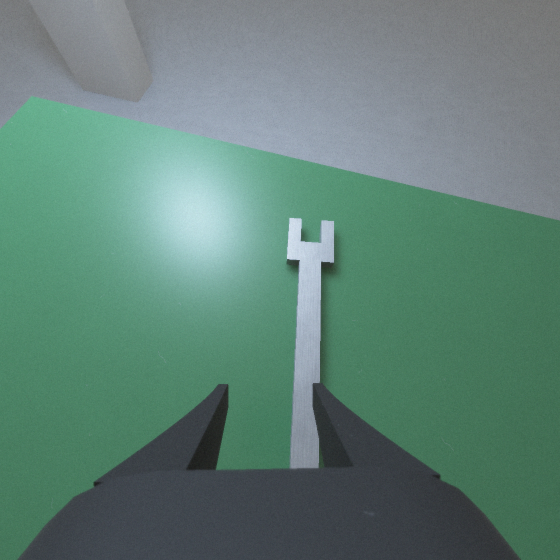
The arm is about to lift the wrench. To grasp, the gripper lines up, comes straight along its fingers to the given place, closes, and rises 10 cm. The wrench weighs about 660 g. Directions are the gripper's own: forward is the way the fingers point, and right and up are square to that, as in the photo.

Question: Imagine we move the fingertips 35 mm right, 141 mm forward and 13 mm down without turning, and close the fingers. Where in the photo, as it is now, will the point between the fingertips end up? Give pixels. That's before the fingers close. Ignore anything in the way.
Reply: (308, 328)

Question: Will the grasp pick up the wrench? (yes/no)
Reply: yes

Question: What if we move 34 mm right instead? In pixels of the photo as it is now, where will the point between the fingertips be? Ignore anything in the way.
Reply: (347, 393)

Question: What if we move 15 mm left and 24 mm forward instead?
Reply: (242, 370)

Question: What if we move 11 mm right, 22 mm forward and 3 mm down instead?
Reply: (291, 377)

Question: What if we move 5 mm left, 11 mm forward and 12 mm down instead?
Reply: (259, 405)
